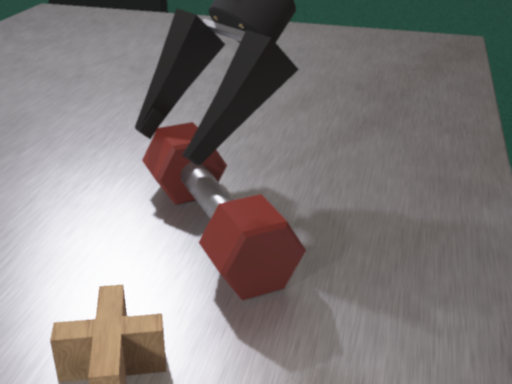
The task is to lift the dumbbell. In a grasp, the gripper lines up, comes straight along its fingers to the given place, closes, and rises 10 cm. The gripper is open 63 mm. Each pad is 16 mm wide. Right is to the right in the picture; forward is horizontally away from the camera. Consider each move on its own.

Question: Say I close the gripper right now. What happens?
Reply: It slips out of the fingers as they lift.

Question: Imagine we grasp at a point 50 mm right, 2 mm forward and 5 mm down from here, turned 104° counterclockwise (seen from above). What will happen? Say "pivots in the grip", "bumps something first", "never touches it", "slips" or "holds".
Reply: slips
